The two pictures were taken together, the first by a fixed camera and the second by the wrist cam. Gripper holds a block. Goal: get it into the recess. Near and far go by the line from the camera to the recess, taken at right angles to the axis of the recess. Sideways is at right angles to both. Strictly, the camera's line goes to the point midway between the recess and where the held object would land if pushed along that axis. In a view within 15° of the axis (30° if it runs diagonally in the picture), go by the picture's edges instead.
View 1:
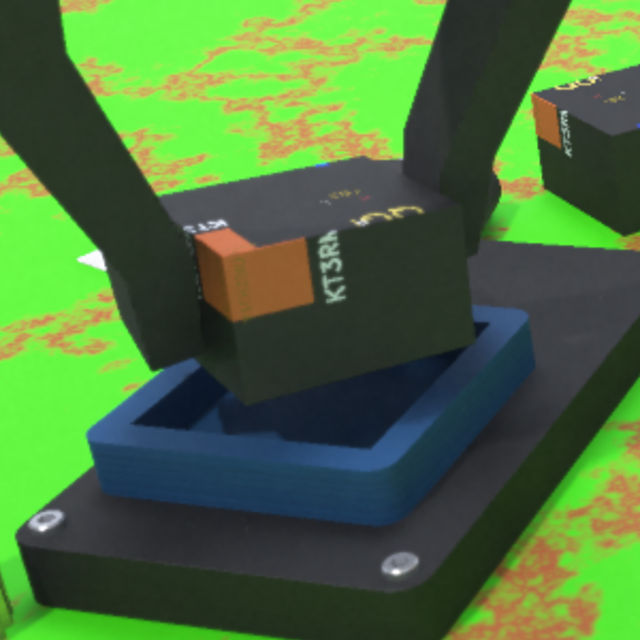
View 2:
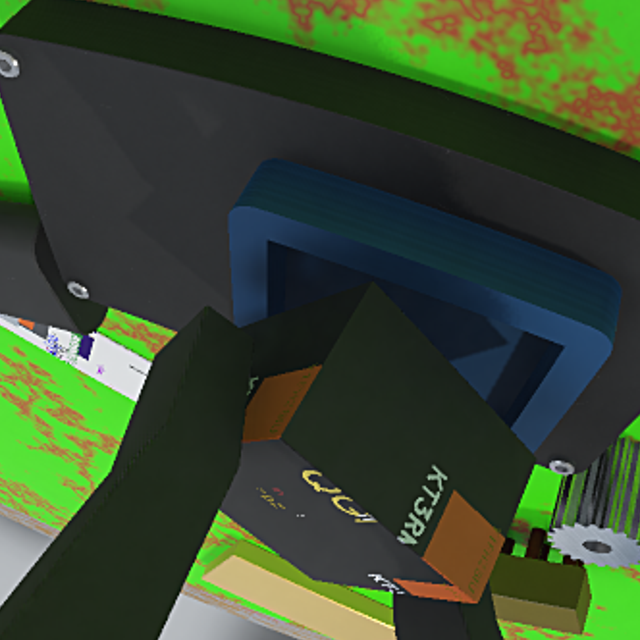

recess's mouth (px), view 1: (318, 371)
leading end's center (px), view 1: (319, 339)
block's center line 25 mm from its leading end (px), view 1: (301, 209)
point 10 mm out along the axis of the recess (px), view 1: (308, 323)
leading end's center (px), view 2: (373, 392)
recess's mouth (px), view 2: (392, 369)
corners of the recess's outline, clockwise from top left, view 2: (267, 239), (565, 346), (484, 467), (266, 386)
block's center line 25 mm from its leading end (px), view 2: (304, 517)
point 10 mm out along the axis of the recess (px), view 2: (373, 417)
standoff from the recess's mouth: 5.7 mm
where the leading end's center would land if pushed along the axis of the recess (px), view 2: (384, 364)
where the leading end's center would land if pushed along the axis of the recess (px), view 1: (325, 367)
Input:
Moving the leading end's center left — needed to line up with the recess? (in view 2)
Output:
no
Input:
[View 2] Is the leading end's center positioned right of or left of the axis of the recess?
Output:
left
